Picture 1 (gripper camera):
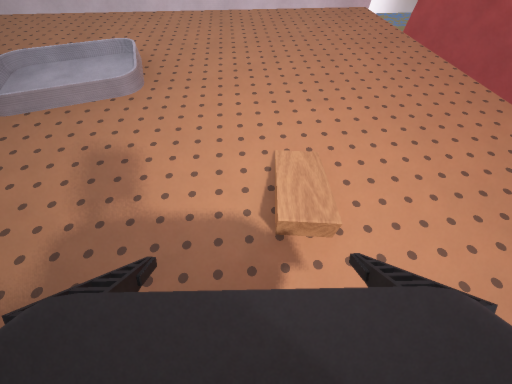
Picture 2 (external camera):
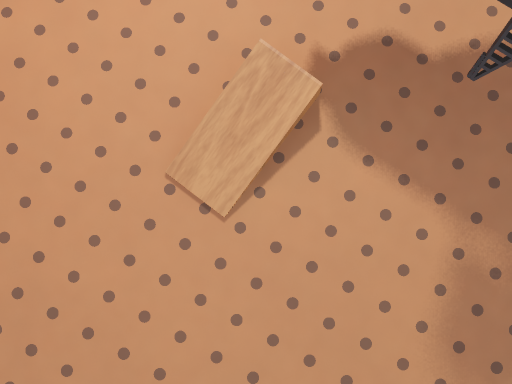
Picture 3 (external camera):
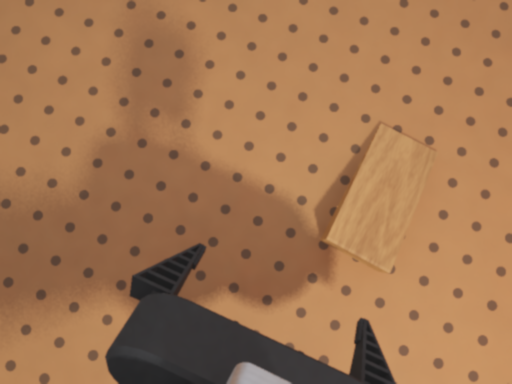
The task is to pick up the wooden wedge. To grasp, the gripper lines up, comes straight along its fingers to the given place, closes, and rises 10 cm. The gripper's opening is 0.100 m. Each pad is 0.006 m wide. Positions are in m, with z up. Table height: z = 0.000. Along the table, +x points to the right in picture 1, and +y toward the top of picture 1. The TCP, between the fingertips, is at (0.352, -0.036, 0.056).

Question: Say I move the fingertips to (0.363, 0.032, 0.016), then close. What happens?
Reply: A finger hits the wooden wedge on the way in.
